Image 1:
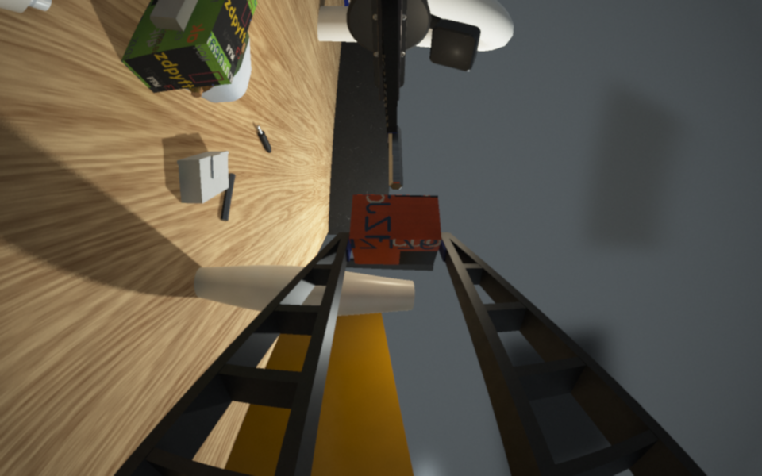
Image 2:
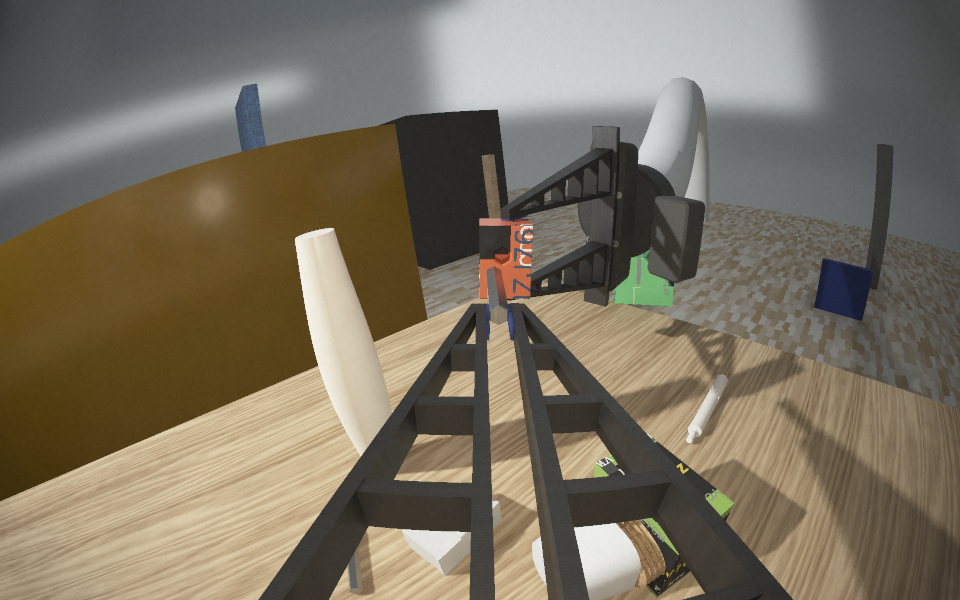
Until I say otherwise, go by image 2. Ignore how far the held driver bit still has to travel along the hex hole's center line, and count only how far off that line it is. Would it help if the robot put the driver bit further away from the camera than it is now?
No

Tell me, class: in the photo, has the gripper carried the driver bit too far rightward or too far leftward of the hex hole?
It has carried it too far leftward.

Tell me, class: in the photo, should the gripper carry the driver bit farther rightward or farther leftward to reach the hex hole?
It should carry it farther rightward.

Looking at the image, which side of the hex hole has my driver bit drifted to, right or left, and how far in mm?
Left, 4.4 mm
